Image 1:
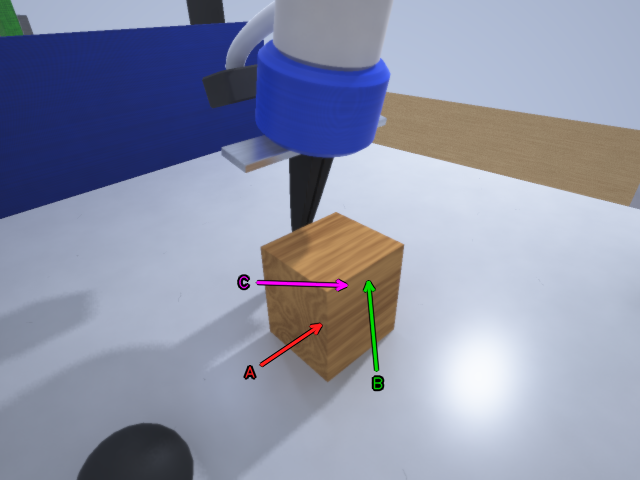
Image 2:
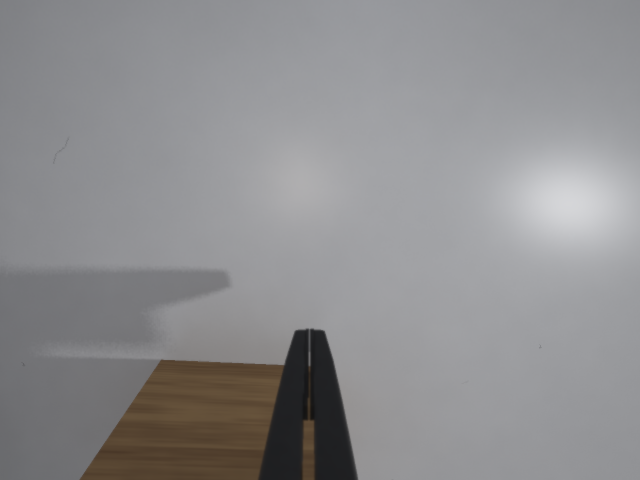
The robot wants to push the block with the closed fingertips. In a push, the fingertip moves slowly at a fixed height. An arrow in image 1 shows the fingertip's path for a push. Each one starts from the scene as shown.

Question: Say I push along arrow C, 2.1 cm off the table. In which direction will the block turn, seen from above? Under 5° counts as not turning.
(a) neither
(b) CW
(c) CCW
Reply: b

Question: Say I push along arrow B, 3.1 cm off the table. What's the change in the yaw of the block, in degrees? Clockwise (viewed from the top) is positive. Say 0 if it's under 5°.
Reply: -32
